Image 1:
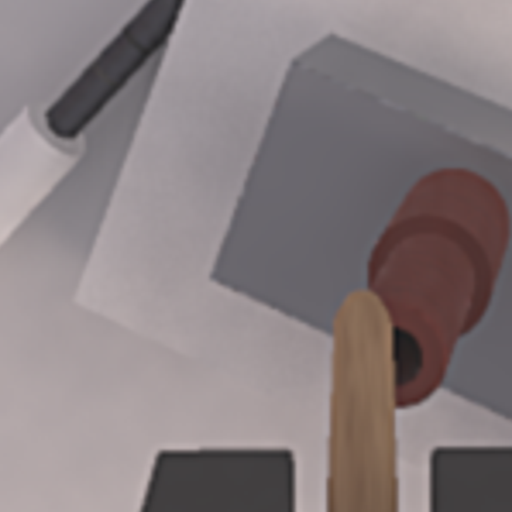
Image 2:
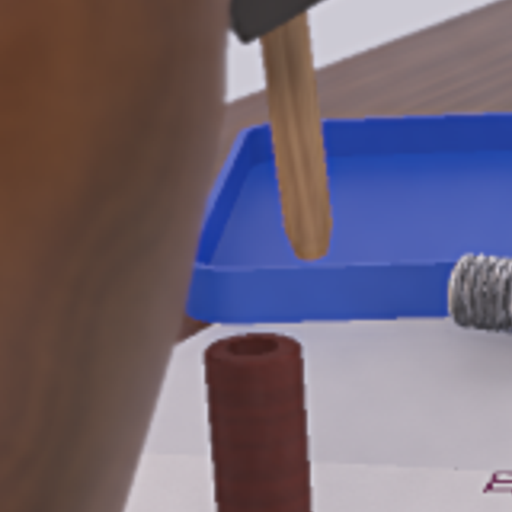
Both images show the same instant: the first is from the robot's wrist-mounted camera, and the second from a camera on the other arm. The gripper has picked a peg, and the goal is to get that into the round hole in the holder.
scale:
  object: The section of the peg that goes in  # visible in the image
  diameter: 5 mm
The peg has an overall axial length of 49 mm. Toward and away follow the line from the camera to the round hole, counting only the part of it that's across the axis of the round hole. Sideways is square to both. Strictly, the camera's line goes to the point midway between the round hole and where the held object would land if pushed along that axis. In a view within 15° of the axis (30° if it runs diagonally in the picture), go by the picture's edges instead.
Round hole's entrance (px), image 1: x=393, y=356
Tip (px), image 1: x=362, y=308
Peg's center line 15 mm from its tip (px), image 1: x=362, y=401
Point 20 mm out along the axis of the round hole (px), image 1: x=349, y=452
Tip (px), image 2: x=311, y=252
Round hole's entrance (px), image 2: x=252, y=346
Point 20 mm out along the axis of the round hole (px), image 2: x=238, y=157
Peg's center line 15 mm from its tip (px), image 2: x=295, y=121
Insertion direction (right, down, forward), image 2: [0.05, 0.93, 0.37]
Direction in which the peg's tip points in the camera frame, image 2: [0.10, 0.81, 0.58]
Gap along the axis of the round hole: 8.7 mm
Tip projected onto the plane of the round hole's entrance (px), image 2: x=316, y=332
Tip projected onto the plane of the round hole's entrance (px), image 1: x=380, y=276
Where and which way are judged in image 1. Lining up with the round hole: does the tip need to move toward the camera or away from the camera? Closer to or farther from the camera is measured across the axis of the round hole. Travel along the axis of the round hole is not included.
Away
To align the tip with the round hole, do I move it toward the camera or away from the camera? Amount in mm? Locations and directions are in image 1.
6.2 mm away
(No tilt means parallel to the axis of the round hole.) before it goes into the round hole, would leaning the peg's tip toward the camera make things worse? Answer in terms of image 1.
yes
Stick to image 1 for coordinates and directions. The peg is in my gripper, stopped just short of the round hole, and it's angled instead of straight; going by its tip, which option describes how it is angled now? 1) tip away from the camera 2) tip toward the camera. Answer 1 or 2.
2
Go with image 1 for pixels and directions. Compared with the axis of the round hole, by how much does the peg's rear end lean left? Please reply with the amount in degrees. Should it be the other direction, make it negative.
-14
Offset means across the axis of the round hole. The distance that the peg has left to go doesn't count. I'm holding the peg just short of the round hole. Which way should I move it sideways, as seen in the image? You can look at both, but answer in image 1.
Right.
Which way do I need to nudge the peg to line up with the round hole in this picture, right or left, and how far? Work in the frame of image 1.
Right, 4.6 mm
